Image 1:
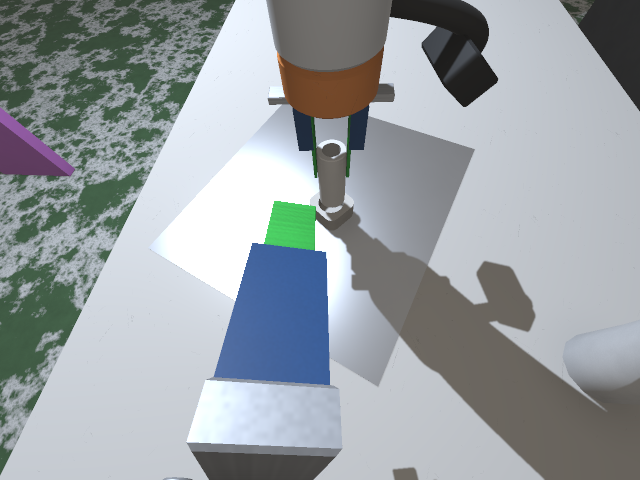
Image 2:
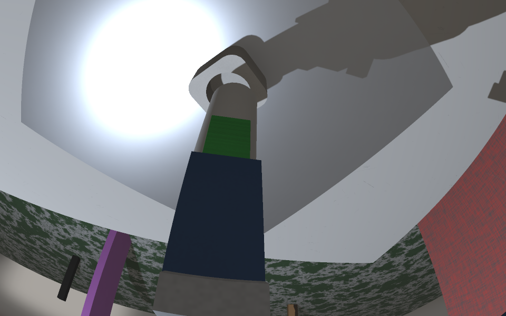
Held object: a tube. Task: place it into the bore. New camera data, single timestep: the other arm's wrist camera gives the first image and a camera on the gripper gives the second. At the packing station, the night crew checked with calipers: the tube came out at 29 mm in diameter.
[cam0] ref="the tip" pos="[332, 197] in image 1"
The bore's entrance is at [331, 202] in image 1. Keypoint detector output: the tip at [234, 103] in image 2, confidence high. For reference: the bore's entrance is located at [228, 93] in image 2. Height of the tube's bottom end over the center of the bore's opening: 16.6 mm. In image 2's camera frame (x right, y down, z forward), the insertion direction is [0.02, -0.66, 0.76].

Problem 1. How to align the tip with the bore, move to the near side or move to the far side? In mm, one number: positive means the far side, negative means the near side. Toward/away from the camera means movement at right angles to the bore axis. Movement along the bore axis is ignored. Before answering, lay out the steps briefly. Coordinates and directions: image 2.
Image 2: tip at [234, 103], bore at [228, 93]
Image 1: tip at [332, 197], bore at [331, 202]
Let g be the gap along the axis, d the offset away from image 2's camera, and s the offset to the right in image 2
s ≈ 5.1 mm
In image 2 it looks 5.4 mm out along the axis: 0.45 g + 0.89 d - 0.03 s = 5.4
In image 1 it looks 5.5 mm out along the axis: 0.59 g + 0.07 d - 0.8 s = 5.5
Solving: g = 16.5 mm, d = -2.1 mm
Answer: 2.1

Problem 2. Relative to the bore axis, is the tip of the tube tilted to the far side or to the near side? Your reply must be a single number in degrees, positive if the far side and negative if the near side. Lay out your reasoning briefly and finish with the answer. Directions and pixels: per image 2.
If it were straight, the tube would be seen about 29° from end-on
It's seen about 29° from end-on
Its rear end leans 29 - 29 = 0°
Answer: 0
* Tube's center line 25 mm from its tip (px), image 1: [332, 183]
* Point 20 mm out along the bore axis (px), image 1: [330, 192]
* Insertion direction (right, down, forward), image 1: [0.05, 0.47, 0.88]
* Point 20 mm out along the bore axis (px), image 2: [224, 107]
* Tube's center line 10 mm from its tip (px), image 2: [232, 111]
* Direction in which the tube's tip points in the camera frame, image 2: [0.02, -0.66, 0.76]
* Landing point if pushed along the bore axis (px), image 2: [236, 92]
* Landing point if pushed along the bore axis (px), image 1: [332, 205]

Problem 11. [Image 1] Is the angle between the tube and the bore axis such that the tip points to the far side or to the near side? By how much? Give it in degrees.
0 degrees

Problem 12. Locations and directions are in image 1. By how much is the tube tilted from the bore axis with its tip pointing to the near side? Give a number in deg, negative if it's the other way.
0
